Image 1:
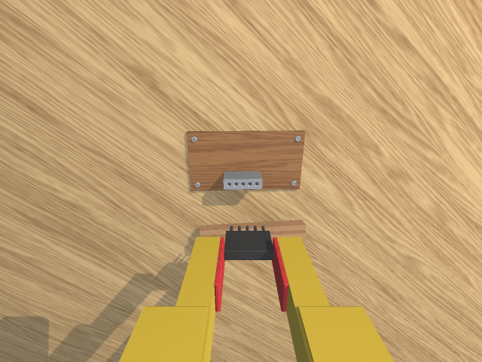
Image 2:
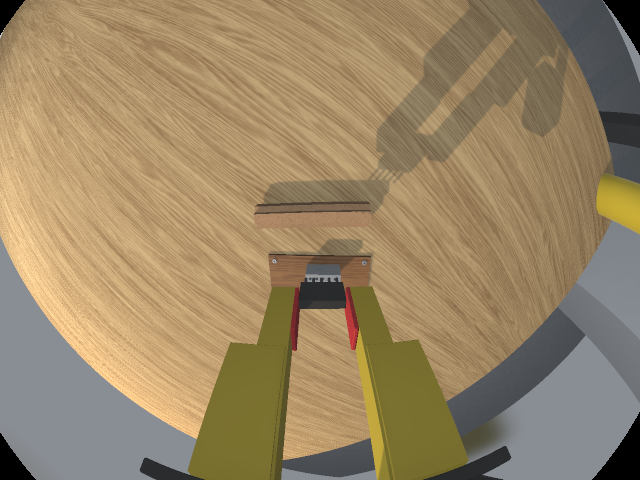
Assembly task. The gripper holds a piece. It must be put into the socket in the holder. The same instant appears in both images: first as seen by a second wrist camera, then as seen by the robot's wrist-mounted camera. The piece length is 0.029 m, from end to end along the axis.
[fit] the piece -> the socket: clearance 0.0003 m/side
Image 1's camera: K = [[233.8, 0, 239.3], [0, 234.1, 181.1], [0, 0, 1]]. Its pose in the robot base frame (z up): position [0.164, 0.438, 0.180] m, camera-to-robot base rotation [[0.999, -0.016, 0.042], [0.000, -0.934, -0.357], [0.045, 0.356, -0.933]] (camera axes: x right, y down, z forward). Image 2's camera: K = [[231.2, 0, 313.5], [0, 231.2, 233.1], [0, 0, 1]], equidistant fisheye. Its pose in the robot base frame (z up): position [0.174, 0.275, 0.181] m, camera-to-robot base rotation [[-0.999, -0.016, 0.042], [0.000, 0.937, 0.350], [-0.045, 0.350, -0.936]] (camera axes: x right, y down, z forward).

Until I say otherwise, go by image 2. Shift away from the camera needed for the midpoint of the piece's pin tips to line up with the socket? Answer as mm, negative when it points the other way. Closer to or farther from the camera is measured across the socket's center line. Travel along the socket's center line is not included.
18
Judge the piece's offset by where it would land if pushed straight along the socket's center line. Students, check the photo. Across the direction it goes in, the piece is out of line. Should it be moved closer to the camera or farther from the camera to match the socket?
Farther
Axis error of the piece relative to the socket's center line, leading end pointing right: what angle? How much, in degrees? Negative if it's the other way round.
-2.6
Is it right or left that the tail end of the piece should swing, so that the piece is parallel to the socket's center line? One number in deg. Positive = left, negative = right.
2.6
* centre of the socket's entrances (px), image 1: [243, 184]
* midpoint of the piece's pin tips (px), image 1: [247, 227]
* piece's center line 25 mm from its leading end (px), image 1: [248, 251]
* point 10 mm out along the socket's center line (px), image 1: [243, 189]
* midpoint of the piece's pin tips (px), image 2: [321, 278]
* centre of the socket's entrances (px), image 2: [323, 279]
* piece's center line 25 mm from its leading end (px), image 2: [322, 301]
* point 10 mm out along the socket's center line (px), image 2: [322, 285]
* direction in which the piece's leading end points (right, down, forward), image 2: [0.00, -0.35, 0.94]
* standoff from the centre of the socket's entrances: 29 mm
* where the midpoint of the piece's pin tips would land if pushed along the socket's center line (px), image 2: [321, 259]
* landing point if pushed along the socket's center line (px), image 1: [244, 206]
